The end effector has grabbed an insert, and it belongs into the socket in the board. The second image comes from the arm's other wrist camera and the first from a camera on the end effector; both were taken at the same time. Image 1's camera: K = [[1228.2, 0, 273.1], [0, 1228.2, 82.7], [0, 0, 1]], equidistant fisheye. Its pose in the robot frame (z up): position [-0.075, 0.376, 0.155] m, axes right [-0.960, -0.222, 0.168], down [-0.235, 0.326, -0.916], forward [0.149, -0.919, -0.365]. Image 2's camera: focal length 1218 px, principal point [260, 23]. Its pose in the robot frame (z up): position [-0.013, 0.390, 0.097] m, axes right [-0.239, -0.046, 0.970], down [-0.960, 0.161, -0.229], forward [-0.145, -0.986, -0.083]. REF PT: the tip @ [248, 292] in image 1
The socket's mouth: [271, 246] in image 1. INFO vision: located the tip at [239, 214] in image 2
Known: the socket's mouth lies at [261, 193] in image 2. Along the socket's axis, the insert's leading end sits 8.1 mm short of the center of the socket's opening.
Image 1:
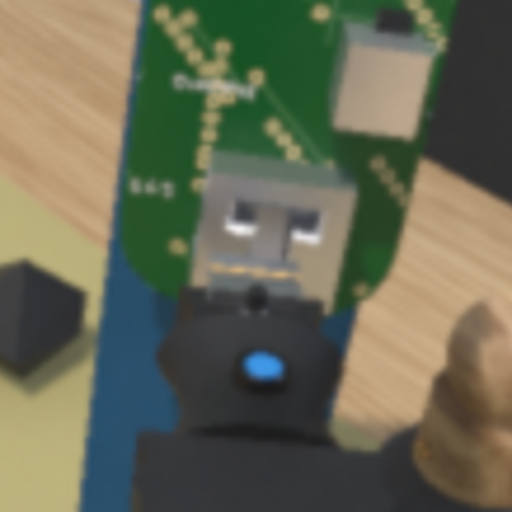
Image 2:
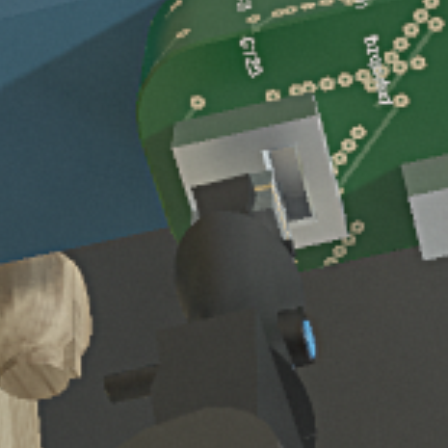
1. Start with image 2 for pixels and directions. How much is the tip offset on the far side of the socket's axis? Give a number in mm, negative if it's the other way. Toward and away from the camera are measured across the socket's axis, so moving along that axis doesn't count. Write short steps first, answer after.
Image 2: tip at [239, 214], socket at [261, 193]
Image 1: tip at [248, 292], socket at [271, 246]
Let g be the gap along the axis, d the offset away from image 2's camera, and s the offset to the right in image 2
s ≈ -2.8 mm
In image 2 it looks 2.4 mm out along the axis: 0.53 g + 0.85 d + 0.01 s = 2.4
In image 1 it looks -3.2 mm across the axis (right is positive): 0.89 d + 0.45 s = -3.2
Solving: g = 8.1 mm, d = -2.2 mm
Answer: -2.2

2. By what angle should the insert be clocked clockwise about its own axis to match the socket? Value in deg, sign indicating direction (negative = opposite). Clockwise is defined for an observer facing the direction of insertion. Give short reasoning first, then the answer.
Across its tip, its midline runs from [199, 224] to [280, 204]
Matched to the socket, that would run from [199, 223] to [280, 205]
So it's rolled about 1° counterclockwise
Answer: 1

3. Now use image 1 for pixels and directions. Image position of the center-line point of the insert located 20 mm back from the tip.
[252, 390]

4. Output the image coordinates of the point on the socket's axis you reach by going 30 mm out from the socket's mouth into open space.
[282, 388]

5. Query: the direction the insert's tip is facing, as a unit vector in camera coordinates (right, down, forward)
[-0.04, -0.38, 0.93]

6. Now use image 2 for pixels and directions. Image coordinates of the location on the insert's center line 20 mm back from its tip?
[240, 320]

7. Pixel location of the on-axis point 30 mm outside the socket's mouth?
[267, 348]

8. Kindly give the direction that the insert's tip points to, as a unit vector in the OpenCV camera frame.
[-0.02, -0.41, 0.91]

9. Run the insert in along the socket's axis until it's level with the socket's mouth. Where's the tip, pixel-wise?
[239, 179]

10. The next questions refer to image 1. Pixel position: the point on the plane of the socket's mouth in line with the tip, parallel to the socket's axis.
[246, 258]

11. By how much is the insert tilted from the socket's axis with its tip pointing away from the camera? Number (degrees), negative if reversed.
0

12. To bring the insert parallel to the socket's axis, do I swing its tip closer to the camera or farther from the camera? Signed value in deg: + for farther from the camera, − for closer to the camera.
0

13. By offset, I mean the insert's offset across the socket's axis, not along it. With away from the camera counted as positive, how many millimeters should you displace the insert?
-1.5 mm

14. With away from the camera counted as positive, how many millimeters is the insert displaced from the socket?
1.5 mm
